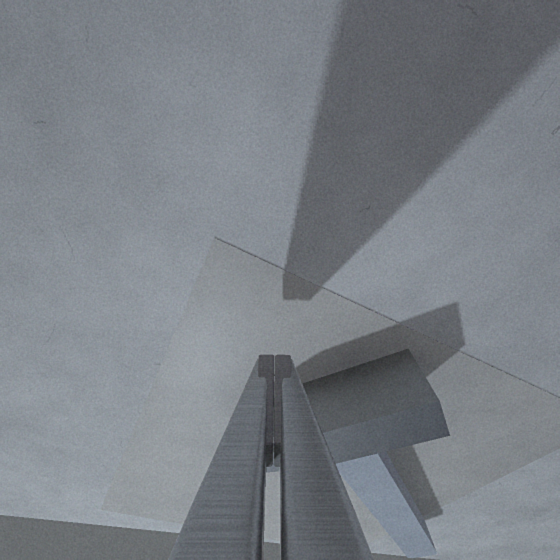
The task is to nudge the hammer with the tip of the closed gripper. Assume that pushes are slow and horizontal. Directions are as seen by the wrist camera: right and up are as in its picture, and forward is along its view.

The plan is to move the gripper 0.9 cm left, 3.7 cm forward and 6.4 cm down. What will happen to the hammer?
It slides, and turns counterclockwise by about 15° (seen from above).

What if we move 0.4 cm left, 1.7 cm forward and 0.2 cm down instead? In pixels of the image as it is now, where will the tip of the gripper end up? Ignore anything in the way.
(266, 358)

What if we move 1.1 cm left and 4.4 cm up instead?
(248, 258)

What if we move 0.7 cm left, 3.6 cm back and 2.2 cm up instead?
(248, 330)

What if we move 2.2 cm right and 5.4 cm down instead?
(328, 497)
